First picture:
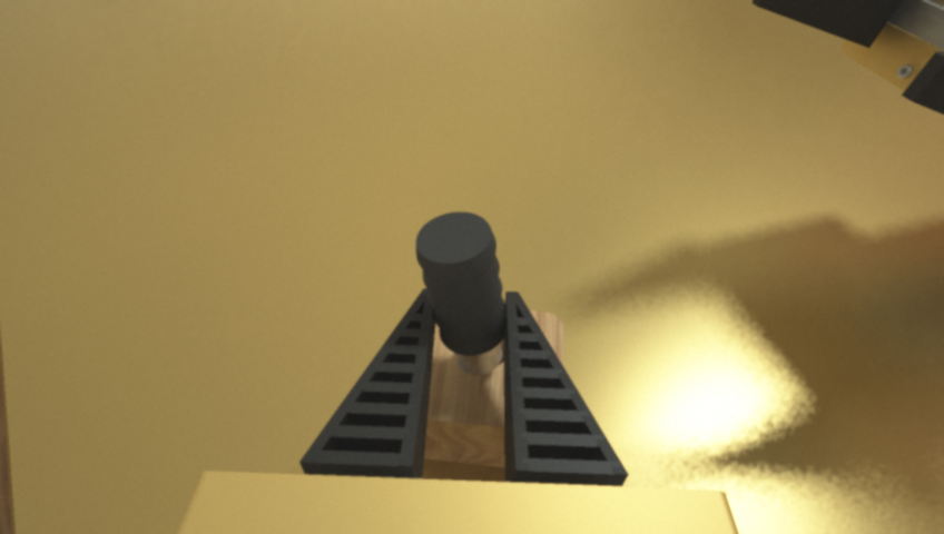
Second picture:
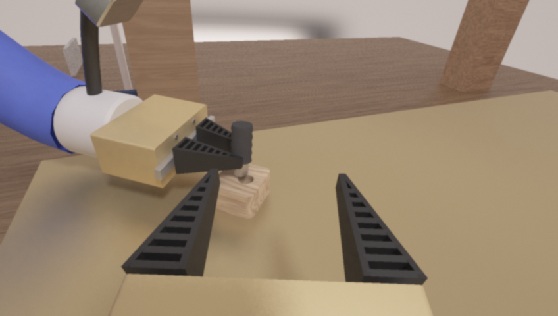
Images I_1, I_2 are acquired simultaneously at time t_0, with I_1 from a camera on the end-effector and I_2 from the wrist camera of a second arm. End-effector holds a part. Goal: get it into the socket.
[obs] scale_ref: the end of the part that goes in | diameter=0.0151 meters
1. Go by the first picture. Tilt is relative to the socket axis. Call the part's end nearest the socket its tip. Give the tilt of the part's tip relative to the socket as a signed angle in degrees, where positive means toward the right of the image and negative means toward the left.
+7°
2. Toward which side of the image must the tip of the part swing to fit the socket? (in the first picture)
Left
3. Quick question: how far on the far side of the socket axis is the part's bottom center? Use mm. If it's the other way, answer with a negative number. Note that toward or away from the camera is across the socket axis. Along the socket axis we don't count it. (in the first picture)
-6.1
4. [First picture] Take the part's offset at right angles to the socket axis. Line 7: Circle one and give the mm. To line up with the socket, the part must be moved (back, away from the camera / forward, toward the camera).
Back, away from the camera, 6.1 mm
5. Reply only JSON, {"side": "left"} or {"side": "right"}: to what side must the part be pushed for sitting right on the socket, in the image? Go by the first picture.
{"side": "right"}
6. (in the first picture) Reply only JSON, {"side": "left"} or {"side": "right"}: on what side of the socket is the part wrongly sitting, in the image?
{"side": "left"}
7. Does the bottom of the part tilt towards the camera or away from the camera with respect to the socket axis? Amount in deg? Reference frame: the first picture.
0 degrees
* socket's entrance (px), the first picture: (485,347)
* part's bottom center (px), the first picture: (479,356)
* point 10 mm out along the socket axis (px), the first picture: (486,329)
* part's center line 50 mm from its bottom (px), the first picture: (455,244)
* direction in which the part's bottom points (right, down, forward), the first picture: [0.13, 0.70, 0.70]
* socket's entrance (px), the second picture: (245,178)
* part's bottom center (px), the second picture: (240,173)
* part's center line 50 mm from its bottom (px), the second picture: (242,127)
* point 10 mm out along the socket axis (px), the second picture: (245,170)
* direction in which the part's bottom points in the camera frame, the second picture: [-0.08, 0.90, 0.43]
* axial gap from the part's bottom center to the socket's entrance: 3.7 mm
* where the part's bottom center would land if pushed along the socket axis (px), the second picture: (240,176)
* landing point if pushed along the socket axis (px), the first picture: (479,362)
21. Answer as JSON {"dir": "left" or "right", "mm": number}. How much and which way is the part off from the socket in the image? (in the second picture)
{"dir": "left", "mm": 4.9}
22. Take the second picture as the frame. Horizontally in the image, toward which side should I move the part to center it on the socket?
The right.
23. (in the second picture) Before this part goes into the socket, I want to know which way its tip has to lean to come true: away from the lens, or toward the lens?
Away from the lens
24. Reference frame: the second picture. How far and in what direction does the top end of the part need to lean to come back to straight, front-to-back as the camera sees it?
6° toward the camera
